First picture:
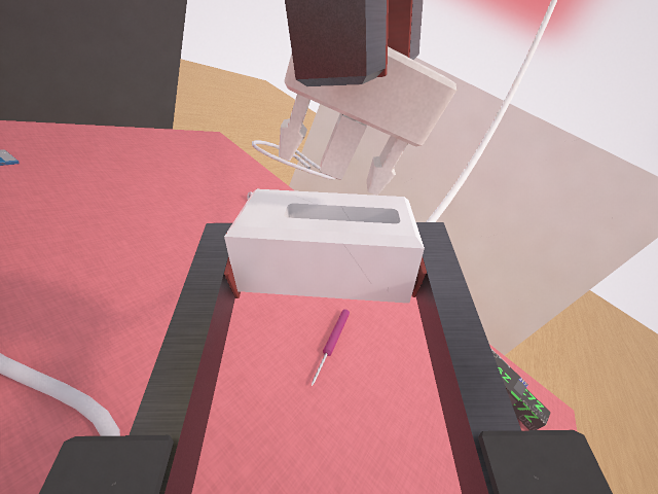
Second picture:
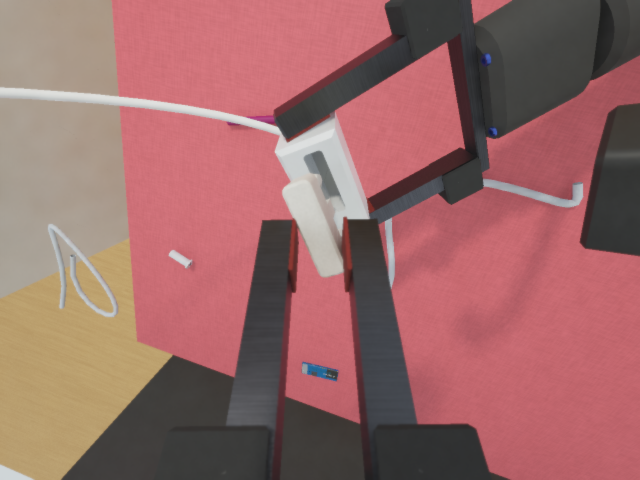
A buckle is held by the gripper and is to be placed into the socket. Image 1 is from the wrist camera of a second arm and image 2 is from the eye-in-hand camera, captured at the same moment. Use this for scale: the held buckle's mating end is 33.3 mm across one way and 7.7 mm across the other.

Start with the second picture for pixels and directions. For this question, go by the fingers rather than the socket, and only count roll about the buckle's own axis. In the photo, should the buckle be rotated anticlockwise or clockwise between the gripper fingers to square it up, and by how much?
It should be rotated 22° clockwise between the fingers.

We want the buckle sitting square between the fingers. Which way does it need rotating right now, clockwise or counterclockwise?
It needs rotating clockwise, by 22°.

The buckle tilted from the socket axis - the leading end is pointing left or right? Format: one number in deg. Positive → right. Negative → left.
6

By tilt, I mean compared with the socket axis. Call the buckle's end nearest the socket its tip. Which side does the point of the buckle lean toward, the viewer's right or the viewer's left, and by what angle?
The viewer's right, 6°

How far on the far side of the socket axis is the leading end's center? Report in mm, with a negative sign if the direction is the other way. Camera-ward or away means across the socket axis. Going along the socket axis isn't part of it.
4

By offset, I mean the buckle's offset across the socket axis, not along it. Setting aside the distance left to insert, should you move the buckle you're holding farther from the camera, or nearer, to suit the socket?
Nearer

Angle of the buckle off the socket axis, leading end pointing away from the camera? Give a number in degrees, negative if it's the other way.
20

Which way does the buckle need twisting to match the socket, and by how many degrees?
Clockwise, 2°

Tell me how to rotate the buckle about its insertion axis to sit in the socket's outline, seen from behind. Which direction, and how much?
Clockwise, 2 degrees
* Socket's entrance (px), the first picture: (342, 213)
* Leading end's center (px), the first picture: (330, 171)
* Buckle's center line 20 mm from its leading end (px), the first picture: (361, 101)
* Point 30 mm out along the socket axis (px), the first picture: (348, 106)
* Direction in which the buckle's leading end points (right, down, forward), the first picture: [-0.37, 0.70, 0.60]
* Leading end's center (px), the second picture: (324, 207)
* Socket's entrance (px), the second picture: (326, 184)
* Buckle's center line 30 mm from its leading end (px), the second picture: (315, 230)
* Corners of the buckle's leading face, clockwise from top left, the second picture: (304, 180), (319, 173), (344, 233), (329, 239)
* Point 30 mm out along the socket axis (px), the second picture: (324, 225)
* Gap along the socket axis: 12 mm
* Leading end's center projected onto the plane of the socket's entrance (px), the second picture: (325, 192)
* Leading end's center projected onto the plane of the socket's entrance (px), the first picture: (329, 209)
